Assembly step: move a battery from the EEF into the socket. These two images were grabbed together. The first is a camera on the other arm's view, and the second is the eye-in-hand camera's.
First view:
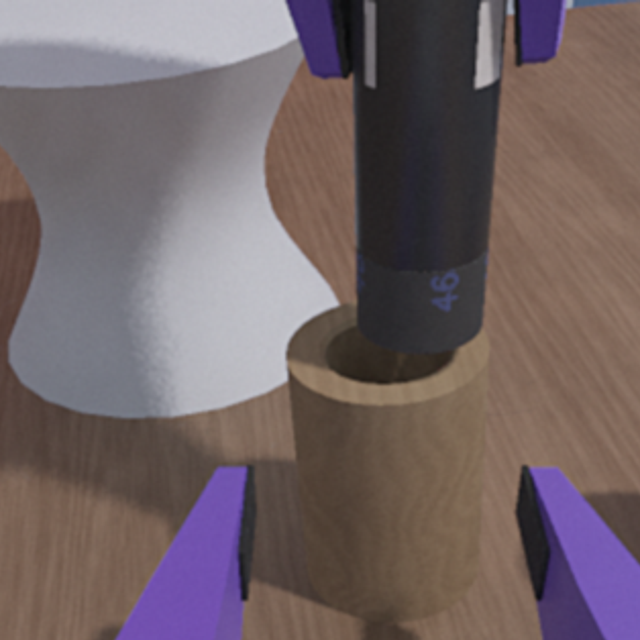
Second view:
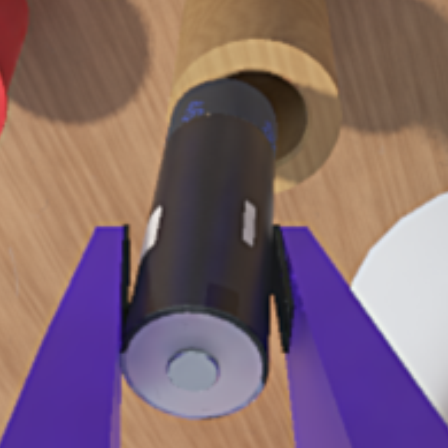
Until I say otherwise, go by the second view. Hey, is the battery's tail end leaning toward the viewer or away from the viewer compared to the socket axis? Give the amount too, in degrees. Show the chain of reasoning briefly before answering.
Tip at [222, 127]
50 mm back along its center line: [204, 280]
If it were straight, that would be at [213, 283]
The difference has a component of 2.8 px toward the viewer
At about 5.13 px/mm, that's 2.8 / 5.13 = 0.5 mm
Its tail end leans asin(0.5 / 50) = 1° that way, so its tip points away from the viewer
Answer: toward, 1°
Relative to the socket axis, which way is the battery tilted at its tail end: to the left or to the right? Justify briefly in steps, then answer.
Tip at [222, 127]
50 mm back along its center line: [204, 280]
If it were straight, that would be at [213, 283]
The difference has a component of 9.7 px to the left
At about 6.45 px/mm, that's 9.7 / 6.45 = 1.5 mm
Its tail end leans asin(1.5 / 50) = 2° that way, so its tip points to the right
Answer: left
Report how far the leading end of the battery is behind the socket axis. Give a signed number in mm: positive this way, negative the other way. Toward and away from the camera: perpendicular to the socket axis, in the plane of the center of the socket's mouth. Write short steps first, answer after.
The second view: tip at [222, 127], socket at [253, 121]
The first view: tip at [419, 321], socket at [386, 347]
Let g be the gap along the axis, d the offset away from the second view's camera, and s the offset to the right in the second view
s ≈ -6.1 mm
In the second view it looks 1.0 mm out along the axis: 0.47 g + 0.88 d + 0.03 s = 1.0
In the first view it looks 4.0 mm out along the axis: 0.85 g + 0.51 d + 0.1 s = 4.0
Solving: g = 6.8 mm, d = -2.3 mm
Answer: -2.3
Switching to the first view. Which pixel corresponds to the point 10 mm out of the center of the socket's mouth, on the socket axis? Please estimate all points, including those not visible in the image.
[385, 295]
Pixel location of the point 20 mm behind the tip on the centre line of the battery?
[422, 207]
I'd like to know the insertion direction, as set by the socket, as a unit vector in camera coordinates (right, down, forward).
[0.05, 0.76, 0.65]
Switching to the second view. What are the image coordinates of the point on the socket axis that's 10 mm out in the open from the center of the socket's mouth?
[253, 146]
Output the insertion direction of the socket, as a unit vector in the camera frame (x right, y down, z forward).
[0.08, -0.60, 0.80]
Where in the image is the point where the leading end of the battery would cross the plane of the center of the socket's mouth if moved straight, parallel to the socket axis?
[223, 110]
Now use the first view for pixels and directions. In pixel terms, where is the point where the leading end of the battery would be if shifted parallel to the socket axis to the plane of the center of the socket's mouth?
[419, 356]
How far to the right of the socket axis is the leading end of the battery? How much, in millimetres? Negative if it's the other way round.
5.6
